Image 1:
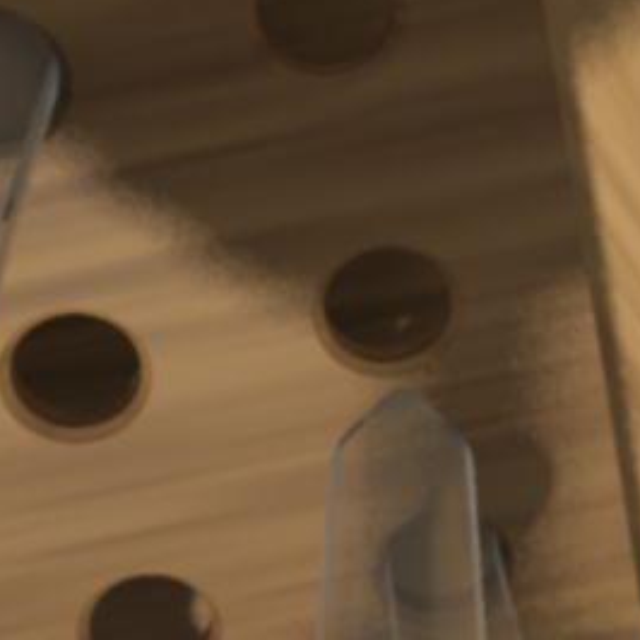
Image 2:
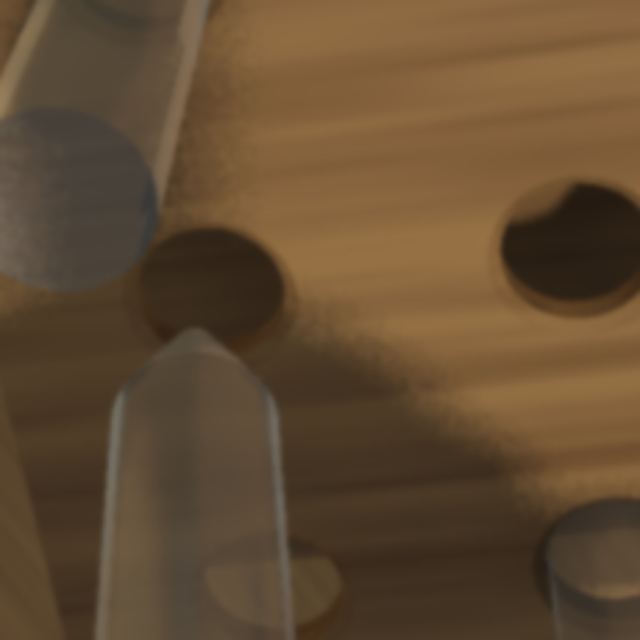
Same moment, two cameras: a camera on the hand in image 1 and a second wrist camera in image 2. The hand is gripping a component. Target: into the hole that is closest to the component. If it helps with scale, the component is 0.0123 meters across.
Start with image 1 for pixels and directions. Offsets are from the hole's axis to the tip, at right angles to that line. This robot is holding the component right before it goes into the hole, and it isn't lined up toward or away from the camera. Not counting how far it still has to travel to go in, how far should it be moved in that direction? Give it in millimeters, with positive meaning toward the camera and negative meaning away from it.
+2.9 mm
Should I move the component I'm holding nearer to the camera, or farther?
I should move it nearer.
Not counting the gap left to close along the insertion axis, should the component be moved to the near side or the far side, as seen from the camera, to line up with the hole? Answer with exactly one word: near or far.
near
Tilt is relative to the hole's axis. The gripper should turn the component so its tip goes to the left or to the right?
So the tip goes to the left.
